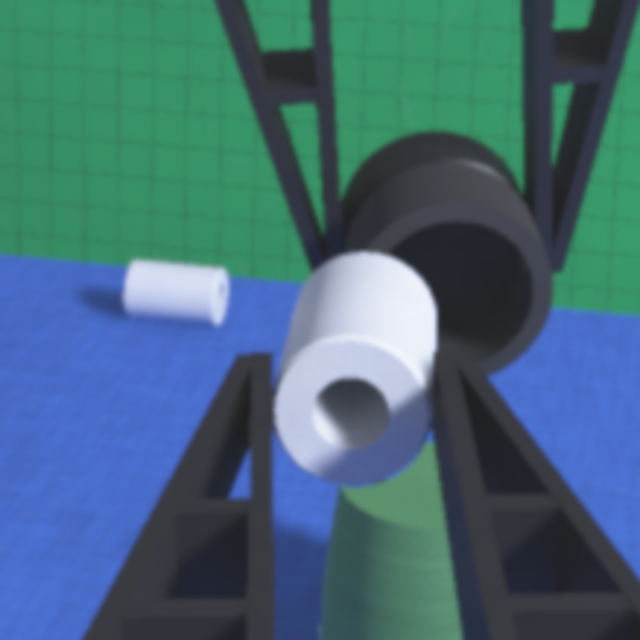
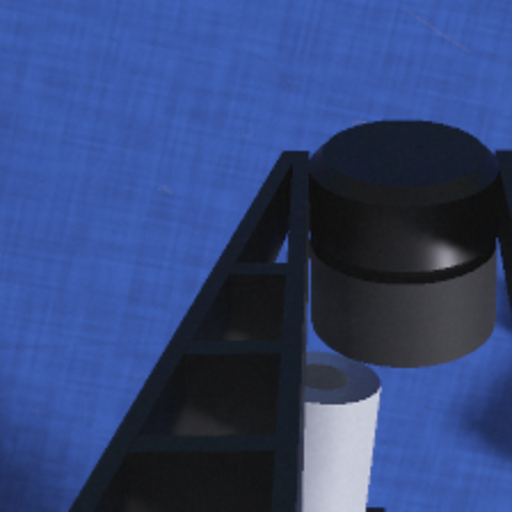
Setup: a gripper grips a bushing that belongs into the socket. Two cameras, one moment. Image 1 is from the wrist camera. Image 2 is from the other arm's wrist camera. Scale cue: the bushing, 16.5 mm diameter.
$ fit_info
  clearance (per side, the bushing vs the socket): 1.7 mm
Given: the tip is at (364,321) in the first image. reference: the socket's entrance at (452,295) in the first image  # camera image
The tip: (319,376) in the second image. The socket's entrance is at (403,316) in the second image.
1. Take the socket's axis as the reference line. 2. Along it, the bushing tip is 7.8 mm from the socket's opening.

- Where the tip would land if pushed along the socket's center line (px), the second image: (319,325)
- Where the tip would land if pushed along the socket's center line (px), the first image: (359,289)
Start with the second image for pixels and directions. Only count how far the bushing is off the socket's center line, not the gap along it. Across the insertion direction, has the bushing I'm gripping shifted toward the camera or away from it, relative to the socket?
It has shifted toward the camera.
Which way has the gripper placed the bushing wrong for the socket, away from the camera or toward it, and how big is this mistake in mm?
Toward the camera, 2.0 mm.
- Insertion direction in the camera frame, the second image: [0.00, -0.96, -0.28]
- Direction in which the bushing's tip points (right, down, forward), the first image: [0.07, -0.21, 0.98]
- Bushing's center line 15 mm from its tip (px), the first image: (357,369)
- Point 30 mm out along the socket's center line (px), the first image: (489,429)
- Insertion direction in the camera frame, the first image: [-0.07, -0.35, 0.94]
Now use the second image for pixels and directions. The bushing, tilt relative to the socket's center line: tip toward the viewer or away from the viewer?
Away
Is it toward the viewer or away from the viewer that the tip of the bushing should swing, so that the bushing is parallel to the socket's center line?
Toward
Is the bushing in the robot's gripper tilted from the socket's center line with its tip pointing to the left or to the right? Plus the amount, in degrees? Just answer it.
Right, 7°
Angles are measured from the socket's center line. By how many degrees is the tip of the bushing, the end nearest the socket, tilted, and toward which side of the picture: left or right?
7° to the right
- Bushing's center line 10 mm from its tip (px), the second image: (311,446)
